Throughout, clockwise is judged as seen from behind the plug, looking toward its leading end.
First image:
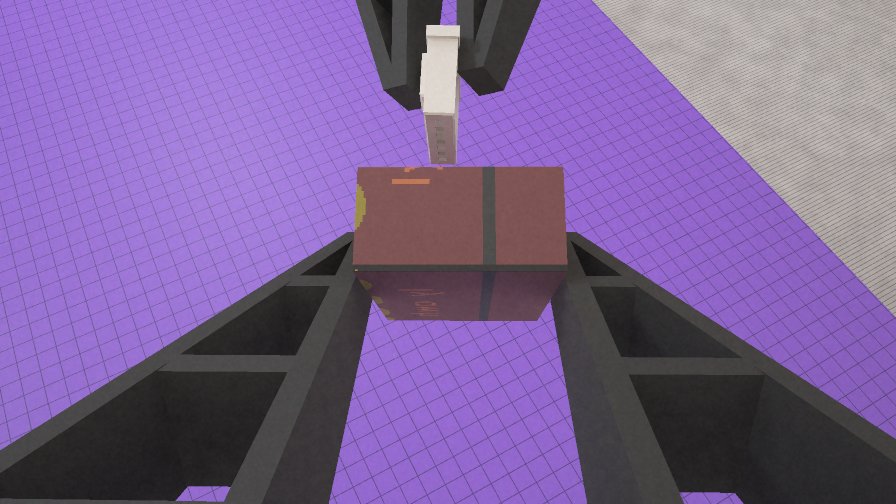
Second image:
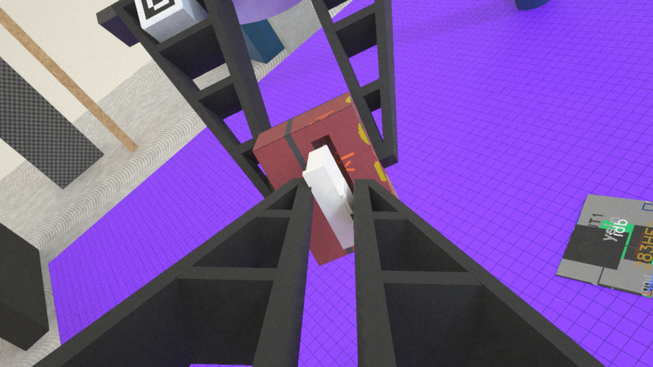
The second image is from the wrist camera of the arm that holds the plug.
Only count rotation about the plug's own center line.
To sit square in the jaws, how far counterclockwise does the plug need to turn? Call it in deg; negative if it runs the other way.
-26
